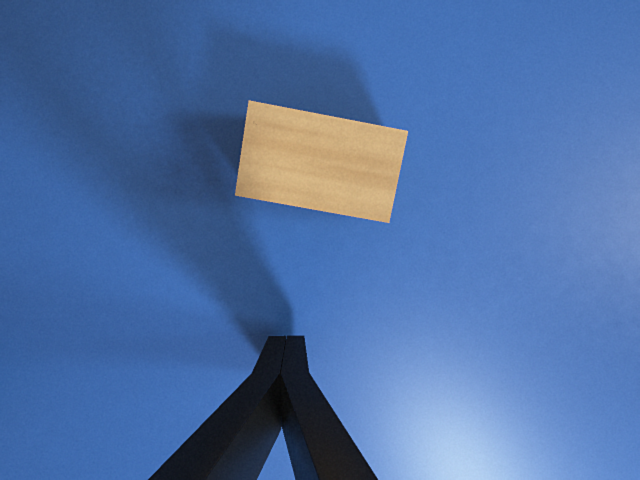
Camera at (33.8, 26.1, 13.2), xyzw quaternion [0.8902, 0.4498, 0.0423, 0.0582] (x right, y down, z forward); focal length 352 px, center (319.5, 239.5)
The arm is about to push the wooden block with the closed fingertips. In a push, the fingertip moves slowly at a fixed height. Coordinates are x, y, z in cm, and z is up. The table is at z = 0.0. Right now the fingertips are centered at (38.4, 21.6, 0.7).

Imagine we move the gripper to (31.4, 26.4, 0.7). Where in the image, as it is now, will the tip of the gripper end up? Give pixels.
(277, 127)

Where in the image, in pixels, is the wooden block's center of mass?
(320, 166)

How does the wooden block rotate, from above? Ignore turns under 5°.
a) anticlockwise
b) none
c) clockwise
c
